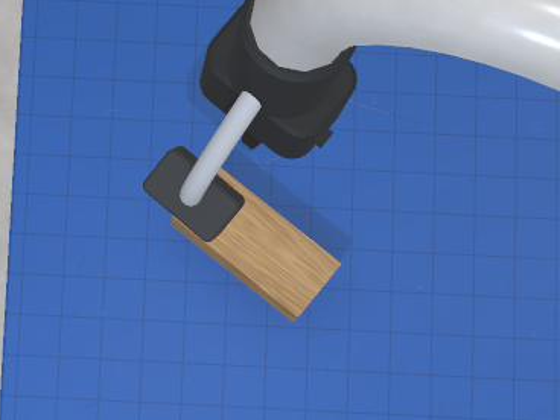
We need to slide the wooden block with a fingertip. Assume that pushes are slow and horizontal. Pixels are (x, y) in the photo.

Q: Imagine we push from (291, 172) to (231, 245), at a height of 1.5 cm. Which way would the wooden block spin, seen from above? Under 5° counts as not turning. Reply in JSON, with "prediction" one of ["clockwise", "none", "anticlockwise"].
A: {"prediction": "anticlockwise"}
